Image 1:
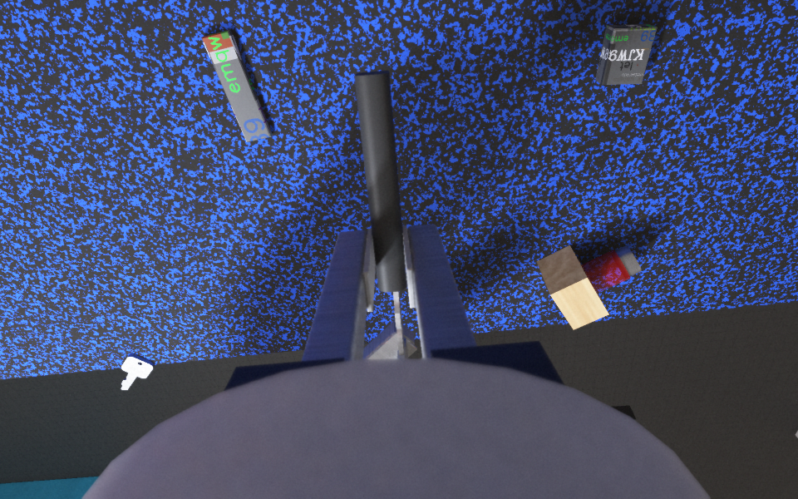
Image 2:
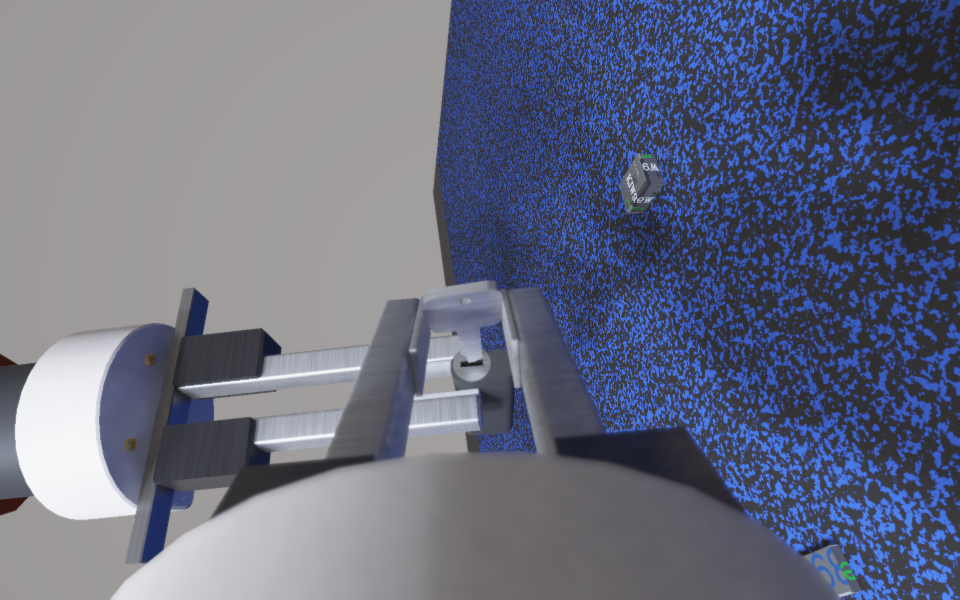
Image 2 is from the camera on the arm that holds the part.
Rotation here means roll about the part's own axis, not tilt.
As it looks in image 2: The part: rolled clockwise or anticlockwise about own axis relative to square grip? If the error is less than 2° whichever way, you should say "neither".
anticlockwise

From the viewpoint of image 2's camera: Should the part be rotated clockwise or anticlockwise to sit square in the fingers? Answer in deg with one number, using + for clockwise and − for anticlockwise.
+4

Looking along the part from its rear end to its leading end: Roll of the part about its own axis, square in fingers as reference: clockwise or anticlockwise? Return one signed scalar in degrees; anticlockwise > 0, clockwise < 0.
+4
